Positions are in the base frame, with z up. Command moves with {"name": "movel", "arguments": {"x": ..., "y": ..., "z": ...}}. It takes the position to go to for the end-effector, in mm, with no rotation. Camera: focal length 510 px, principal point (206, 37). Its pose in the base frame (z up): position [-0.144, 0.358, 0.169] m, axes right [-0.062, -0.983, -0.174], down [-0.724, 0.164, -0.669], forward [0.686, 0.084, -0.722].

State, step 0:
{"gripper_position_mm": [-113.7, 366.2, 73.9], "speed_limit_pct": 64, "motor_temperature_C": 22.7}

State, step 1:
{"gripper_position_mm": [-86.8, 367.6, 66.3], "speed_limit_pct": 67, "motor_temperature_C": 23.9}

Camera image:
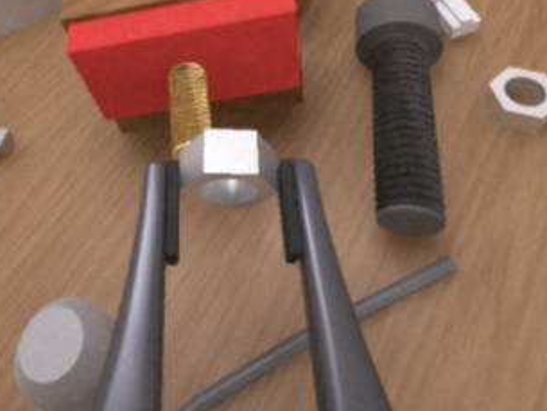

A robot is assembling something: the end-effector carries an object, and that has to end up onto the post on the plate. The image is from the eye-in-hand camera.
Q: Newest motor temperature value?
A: 23.9 C
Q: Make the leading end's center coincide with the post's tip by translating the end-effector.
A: {"name": "movel", "arguments": {"x": -74.8, "y": 379.2, "z": 46.6}}
